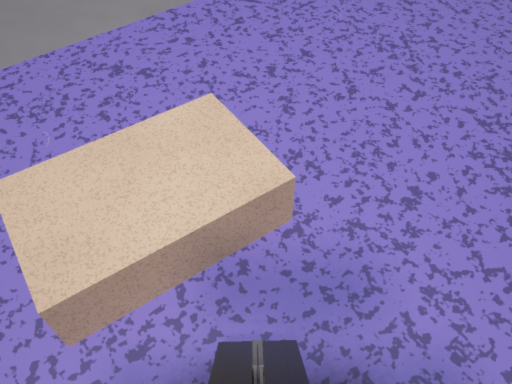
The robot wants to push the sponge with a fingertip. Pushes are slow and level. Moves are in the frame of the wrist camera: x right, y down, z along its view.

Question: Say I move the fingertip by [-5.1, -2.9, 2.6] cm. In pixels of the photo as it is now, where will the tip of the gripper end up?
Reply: [129, 268]

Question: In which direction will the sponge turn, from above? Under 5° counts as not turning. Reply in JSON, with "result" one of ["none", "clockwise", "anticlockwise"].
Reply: {"result": "clockwise"}

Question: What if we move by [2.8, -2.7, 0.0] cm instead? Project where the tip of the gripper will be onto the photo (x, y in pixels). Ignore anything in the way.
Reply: [339, 288]
